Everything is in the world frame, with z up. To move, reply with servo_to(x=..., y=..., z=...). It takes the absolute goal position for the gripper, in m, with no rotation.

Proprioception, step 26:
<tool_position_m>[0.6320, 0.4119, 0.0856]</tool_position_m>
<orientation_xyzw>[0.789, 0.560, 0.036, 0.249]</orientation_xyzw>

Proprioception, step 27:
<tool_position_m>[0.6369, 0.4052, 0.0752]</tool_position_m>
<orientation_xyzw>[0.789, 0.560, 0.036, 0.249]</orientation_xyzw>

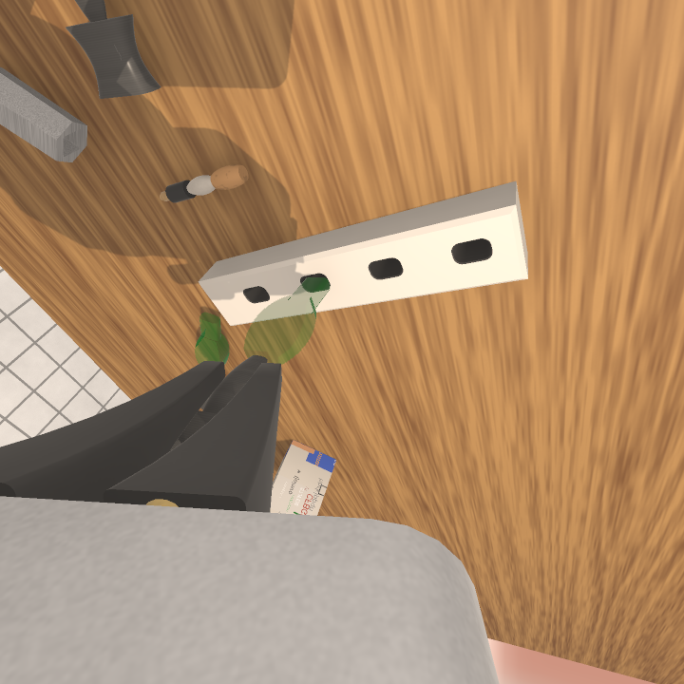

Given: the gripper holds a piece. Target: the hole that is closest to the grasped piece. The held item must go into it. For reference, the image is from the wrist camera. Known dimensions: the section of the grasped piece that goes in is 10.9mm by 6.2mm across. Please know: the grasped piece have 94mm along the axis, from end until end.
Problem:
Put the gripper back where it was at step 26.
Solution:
servo_to(x=0.6320, y=0.4119, z=0.0856)
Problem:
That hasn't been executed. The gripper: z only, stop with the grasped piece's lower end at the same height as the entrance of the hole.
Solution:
servo_to(x=0.6369, y=0.4052, z=0.0724)
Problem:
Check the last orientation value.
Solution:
[0.789, 0.560, 0.036, 0.249]
